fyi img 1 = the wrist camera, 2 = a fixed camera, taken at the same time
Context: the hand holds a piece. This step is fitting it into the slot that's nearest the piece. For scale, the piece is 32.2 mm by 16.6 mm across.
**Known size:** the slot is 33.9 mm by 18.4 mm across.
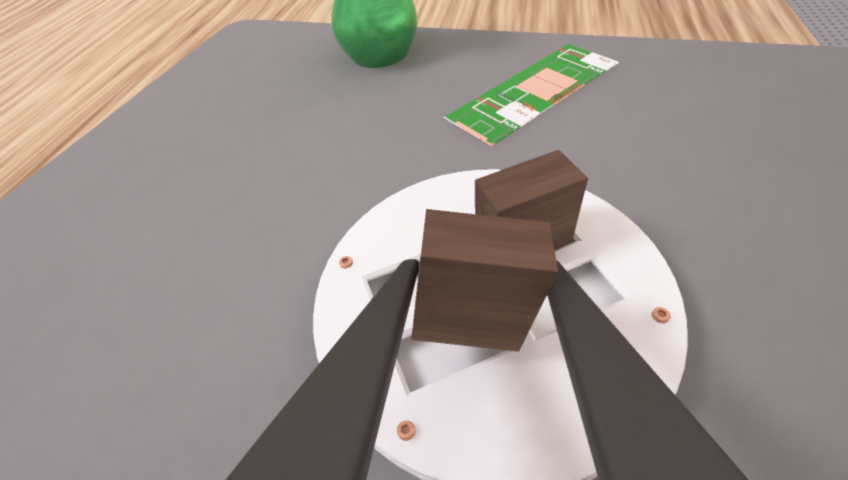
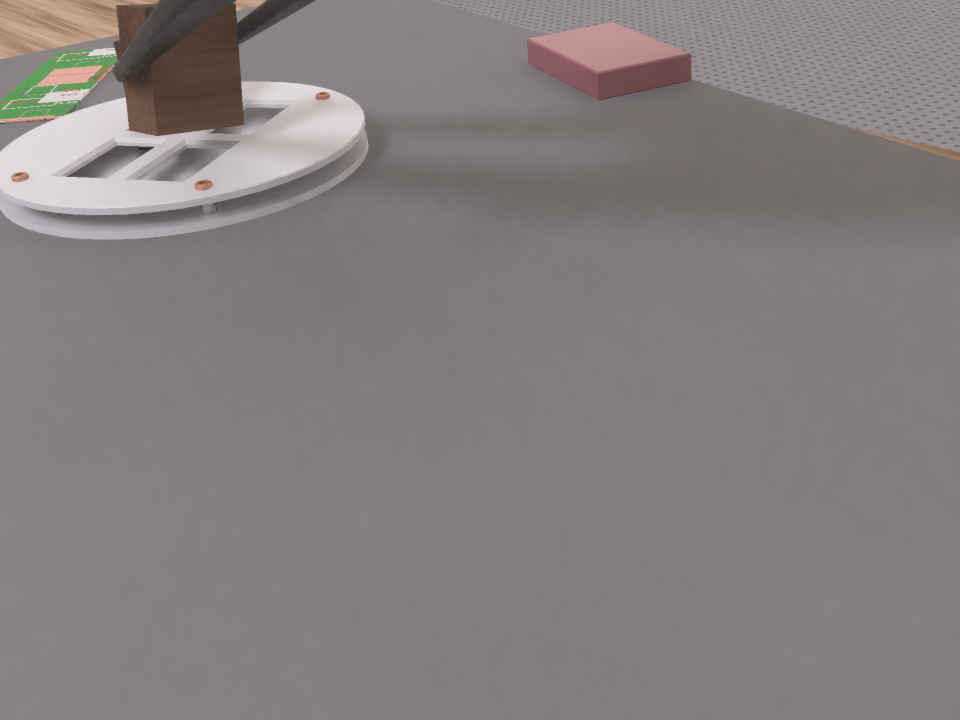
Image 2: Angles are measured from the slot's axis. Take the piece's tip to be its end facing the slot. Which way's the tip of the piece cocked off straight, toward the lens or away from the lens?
Toward
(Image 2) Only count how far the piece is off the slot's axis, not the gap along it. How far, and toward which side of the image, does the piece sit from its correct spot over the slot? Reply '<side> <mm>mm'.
right 3.1mm
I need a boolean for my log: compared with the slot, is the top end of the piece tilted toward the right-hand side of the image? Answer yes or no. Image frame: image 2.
yes
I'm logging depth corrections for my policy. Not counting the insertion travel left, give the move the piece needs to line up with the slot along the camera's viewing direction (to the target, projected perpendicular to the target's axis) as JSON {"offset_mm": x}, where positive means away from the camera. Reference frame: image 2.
{"offset_mm": -5.5}
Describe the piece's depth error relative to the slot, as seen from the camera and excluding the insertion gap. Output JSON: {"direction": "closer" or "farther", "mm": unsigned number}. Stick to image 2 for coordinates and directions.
{"direction": "farther", "mm": 5.5}
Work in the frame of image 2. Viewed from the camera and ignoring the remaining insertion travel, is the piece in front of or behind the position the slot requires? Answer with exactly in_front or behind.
behind
